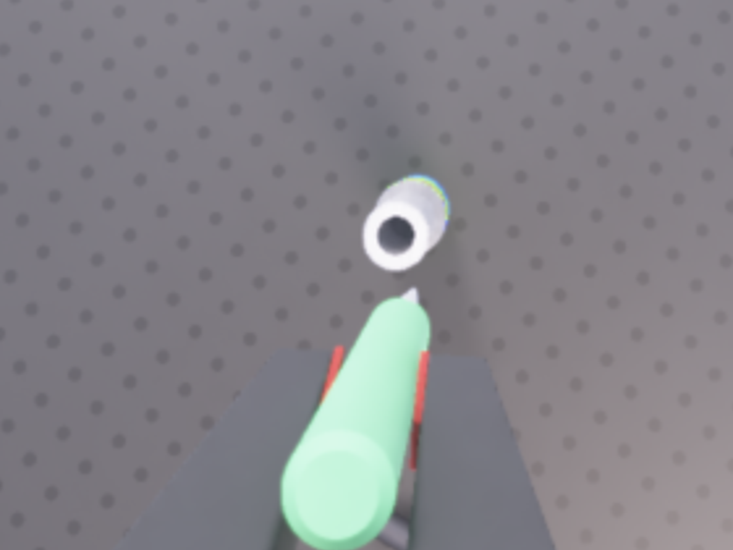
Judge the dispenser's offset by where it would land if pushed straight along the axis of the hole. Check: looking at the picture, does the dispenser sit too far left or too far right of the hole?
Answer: Too far right
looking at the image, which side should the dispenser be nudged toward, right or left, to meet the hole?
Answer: left
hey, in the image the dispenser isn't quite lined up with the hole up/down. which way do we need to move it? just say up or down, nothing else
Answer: up
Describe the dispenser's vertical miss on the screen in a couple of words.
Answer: Too far down
